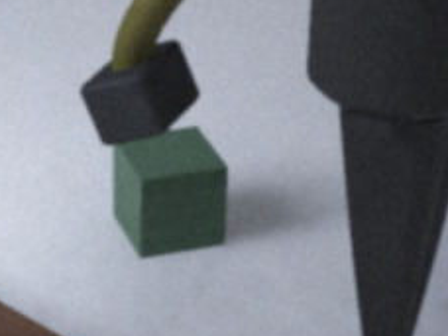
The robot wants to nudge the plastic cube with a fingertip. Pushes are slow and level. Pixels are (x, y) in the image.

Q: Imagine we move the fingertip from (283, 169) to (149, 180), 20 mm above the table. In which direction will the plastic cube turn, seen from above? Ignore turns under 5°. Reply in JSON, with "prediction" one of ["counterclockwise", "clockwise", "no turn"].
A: {"prediction": "counterclockwise"}
